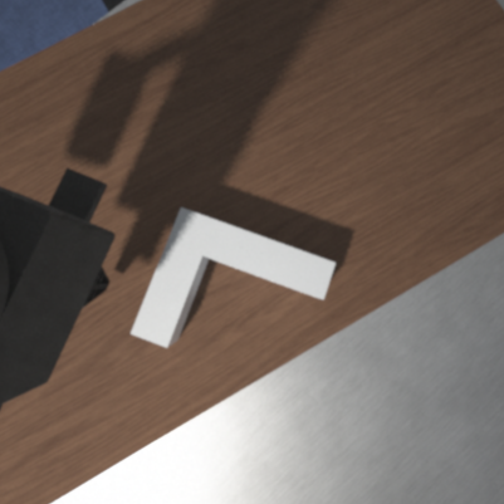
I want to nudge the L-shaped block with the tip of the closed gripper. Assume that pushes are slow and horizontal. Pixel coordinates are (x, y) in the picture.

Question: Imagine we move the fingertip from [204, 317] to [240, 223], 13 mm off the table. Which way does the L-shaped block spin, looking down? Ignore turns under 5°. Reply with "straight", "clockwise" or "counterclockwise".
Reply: straight
